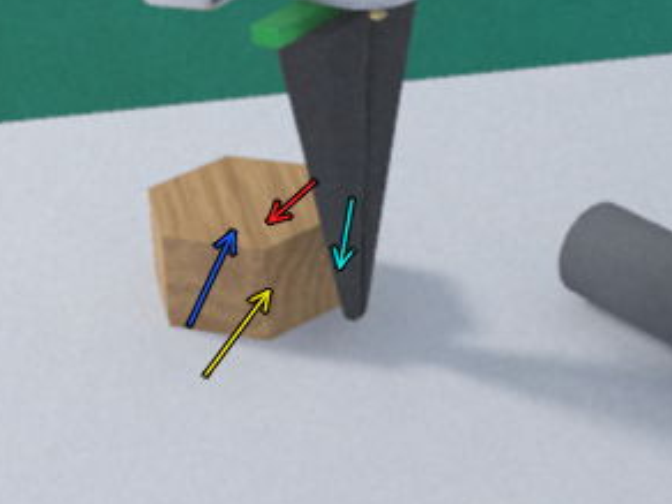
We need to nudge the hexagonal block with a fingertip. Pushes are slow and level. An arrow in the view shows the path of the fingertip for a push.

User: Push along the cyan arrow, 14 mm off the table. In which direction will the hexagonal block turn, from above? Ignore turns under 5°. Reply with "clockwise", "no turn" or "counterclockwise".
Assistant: clockwise

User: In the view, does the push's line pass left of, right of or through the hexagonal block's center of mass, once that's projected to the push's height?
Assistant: Right of it

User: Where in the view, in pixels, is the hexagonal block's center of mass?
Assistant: (247, 244)

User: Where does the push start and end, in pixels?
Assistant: From (352, 199) to (339, 267)
